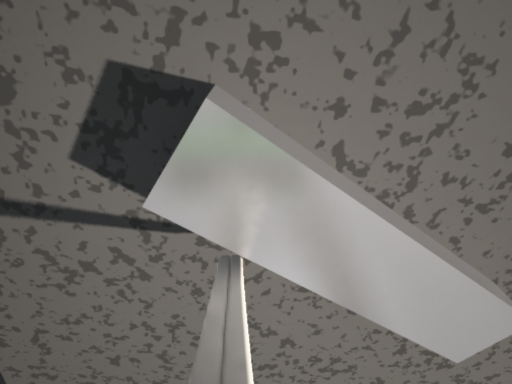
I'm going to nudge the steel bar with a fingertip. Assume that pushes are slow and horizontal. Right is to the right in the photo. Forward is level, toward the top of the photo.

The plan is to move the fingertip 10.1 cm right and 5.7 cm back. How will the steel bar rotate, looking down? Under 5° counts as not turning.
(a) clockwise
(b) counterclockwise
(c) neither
c
